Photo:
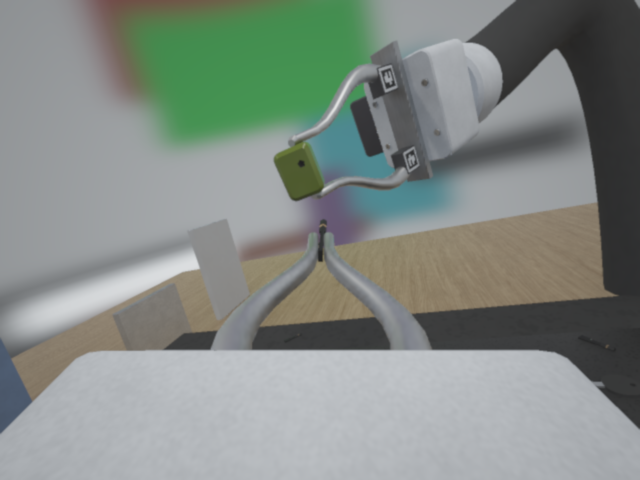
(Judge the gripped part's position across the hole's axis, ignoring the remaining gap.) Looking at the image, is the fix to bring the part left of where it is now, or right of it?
The fix is to bring it left.
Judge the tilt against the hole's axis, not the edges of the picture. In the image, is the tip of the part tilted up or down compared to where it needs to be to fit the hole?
up
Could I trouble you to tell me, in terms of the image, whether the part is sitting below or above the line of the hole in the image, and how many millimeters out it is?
Below, 30.8 mm
